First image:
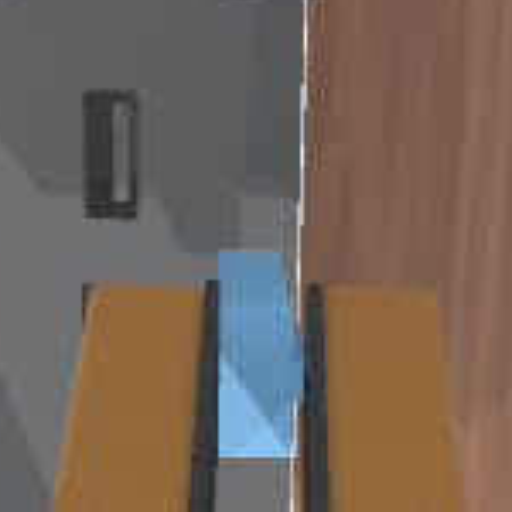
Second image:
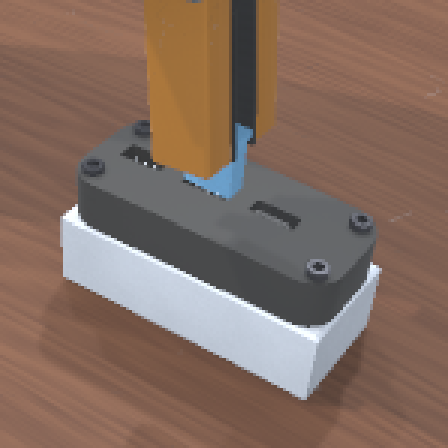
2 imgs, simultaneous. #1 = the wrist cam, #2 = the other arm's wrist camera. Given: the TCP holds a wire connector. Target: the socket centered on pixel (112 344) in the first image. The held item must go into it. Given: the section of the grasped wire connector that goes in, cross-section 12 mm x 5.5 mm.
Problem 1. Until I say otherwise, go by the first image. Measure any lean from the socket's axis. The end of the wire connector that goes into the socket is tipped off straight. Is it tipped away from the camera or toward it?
away
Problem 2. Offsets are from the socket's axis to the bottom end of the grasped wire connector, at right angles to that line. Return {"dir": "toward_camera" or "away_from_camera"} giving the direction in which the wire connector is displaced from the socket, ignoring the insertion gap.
{"dir": "toward_camera"}
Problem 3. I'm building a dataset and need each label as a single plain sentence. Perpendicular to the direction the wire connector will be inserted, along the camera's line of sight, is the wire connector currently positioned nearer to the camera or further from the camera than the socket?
It is positioned nearer to the camera.
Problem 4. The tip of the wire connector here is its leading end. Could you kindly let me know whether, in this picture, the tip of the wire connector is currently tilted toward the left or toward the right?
The tip is tilted toward the left.
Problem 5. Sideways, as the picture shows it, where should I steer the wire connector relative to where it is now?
Further left
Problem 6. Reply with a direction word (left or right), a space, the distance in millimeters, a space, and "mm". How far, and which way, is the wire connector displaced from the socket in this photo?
right 12 mm
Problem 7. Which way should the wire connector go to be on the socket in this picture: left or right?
left
